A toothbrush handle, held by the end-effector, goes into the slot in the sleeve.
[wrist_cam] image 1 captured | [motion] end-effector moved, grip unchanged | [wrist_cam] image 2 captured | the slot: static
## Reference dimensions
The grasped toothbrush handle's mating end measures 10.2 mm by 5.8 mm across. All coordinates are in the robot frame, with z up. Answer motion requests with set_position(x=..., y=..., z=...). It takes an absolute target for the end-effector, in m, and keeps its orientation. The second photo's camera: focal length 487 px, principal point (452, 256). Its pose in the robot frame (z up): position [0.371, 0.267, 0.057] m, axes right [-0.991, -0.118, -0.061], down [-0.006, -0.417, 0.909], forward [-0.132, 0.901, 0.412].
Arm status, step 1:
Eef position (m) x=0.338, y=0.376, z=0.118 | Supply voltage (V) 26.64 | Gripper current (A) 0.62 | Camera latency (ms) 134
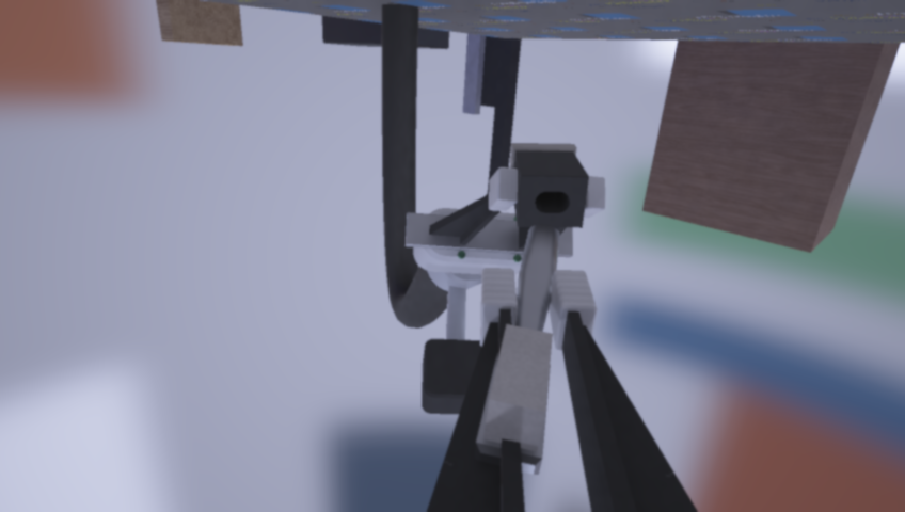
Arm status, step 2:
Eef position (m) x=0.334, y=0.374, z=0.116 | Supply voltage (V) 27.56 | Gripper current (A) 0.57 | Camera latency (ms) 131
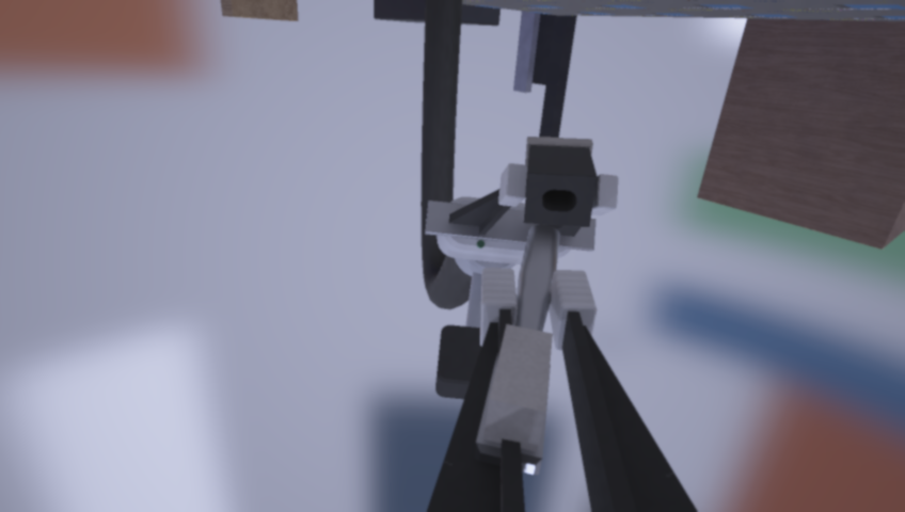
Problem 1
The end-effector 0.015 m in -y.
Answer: set_position(x=0.334, y=0.359, z=0.116)

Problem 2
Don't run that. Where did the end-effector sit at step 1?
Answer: x=0.338, y=0.376, z=0.118
